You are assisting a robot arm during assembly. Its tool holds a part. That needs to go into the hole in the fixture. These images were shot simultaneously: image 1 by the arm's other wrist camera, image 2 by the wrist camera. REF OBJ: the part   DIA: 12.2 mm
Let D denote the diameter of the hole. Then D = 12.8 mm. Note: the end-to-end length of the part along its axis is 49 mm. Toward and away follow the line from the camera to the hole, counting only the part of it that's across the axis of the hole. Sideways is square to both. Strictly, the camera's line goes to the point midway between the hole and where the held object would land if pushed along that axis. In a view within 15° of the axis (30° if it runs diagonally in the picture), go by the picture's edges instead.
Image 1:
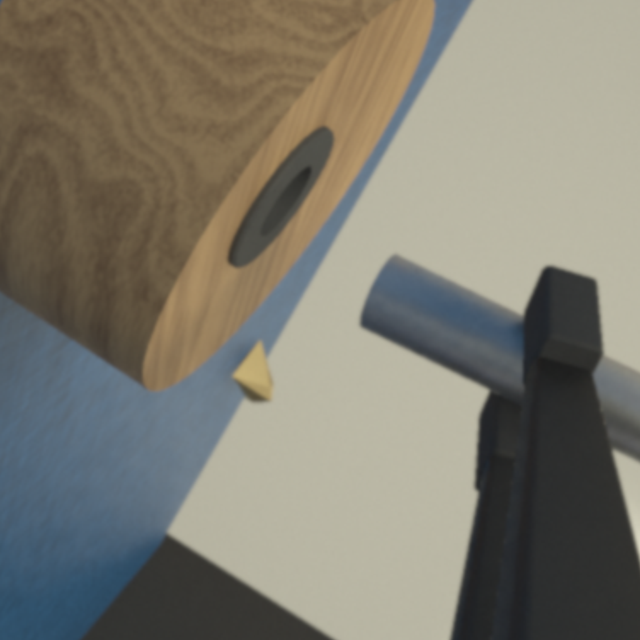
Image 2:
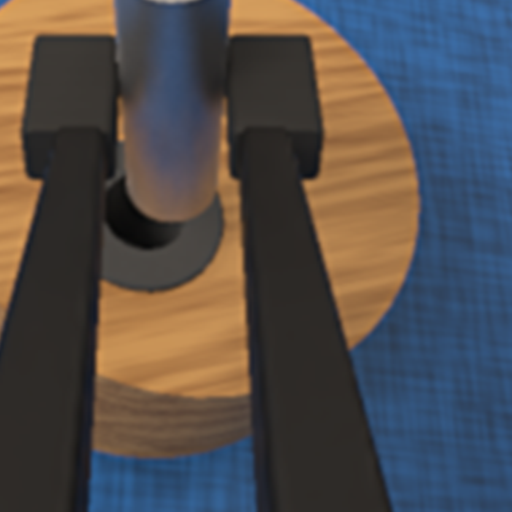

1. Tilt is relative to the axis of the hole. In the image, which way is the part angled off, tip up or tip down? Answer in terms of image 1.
Tip down

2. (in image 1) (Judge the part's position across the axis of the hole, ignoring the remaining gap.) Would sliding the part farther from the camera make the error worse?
No

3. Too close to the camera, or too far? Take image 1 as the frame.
Too close.

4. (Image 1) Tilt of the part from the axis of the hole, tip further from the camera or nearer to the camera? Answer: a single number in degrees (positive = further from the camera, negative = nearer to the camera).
9

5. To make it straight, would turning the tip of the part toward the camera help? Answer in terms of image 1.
Yes

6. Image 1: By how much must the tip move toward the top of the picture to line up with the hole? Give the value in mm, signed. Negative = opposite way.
2.9

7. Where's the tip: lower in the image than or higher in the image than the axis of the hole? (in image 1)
lower
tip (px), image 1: (379, 291)
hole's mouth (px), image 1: (286, 201)
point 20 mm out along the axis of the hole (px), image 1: (397, 280)
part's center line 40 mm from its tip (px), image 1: (621, 408)
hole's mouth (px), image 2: (144, 210)
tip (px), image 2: (172, 180)
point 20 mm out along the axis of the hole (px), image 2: (174, 145)
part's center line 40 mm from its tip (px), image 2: (172, 3)
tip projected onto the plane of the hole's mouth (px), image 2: (143, 239)
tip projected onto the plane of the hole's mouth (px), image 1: (271, 214)

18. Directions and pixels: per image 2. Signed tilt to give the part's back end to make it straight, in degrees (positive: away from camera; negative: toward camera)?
+6°

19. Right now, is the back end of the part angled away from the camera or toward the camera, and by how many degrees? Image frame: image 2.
Toward the camera, 6 degrees
